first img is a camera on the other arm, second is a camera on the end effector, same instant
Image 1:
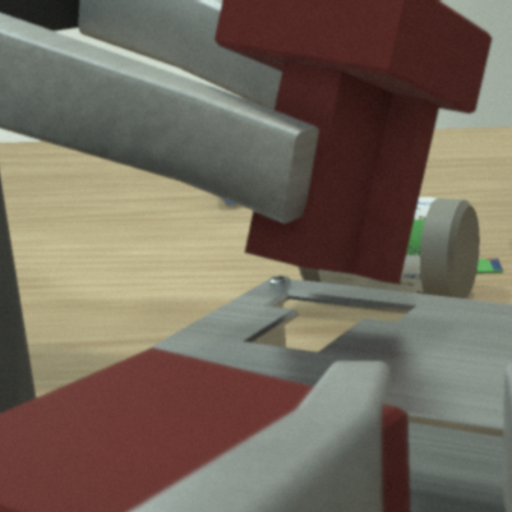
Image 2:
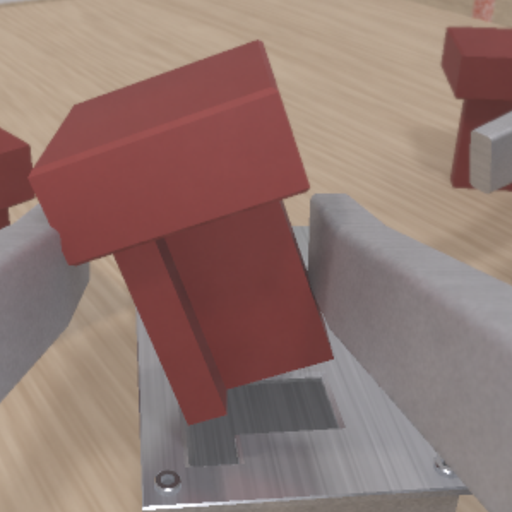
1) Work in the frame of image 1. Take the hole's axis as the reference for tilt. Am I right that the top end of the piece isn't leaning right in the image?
No
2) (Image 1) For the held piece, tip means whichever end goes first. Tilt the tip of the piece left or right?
Right
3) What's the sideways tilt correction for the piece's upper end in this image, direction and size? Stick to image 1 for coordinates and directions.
Left, 16°
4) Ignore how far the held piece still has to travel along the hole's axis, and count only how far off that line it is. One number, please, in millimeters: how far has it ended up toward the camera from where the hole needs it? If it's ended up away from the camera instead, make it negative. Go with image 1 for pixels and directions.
-1.1 mm
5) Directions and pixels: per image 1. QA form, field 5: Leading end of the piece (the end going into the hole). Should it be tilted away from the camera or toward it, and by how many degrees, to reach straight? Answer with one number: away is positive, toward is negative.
14°
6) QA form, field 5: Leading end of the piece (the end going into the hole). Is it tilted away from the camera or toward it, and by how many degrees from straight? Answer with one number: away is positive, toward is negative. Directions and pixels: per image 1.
-14°
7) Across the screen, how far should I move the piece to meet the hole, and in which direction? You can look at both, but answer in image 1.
1.0 mm to the right
